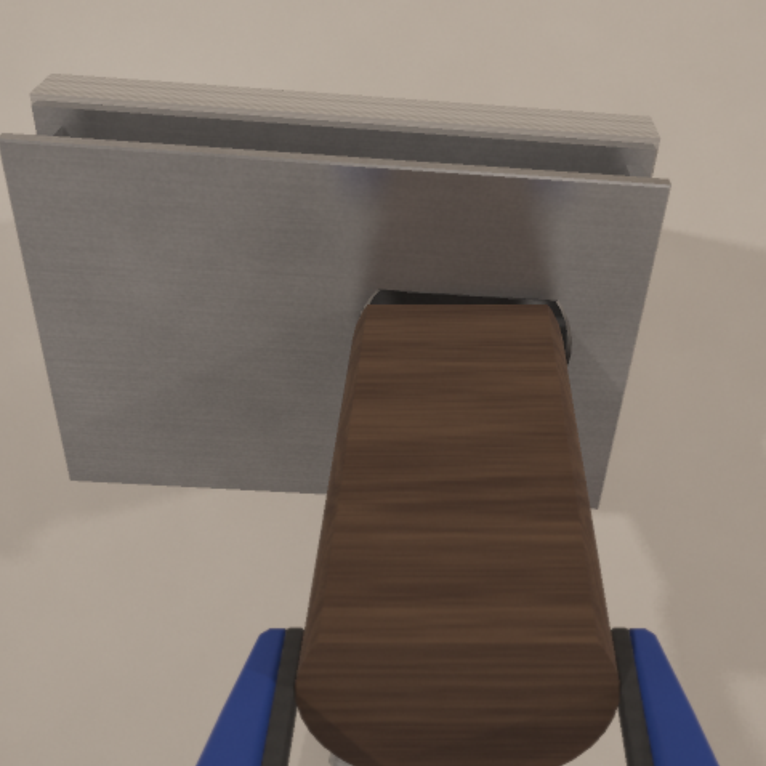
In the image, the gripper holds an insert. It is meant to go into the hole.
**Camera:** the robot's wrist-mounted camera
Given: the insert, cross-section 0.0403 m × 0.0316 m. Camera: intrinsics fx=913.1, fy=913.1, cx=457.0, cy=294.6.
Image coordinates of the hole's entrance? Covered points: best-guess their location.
(463, 348)

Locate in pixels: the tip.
(457, 354)

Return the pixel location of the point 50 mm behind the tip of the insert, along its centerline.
(457, 561)

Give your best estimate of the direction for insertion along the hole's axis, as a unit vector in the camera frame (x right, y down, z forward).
[0.00, -0.54, 0.84]

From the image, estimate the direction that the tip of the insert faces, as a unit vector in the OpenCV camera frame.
[0.00, -0.54, 0.84]

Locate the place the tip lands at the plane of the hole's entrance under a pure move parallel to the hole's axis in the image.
(457, 346)

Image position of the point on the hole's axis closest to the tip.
(463, 356)

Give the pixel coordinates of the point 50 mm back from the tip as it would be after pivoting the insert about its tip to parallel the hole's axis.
(457, 561)

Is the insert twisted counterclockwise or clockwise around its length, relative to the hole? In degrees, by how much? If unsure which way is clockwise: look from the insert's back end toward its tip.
counterclockwise, 4°

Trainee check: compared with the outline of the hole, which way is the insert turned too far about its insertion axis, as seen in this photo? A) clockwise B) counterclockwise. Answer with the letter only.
B

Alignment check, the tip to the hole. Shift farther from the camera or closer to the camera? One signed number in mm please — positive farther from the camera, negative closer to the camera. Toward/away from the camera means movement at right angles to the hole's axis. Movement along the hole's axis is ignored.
+0.4

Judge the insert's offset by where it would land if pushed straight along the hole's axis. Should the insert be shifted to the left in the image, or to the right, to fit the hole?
It should be shifted to the right.

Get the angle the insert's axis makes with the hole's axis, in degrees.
0°
